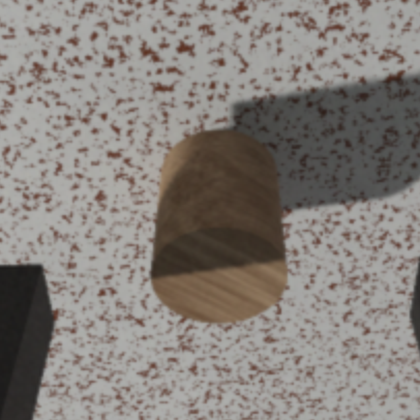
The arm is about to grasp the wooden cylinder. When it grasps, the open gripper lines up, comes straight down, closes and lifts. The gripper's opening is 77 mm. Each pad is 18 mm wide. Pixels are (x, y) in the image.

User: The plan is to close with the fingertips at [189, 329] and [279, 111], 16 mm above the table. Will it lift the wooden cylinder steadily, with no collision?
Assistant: Yes
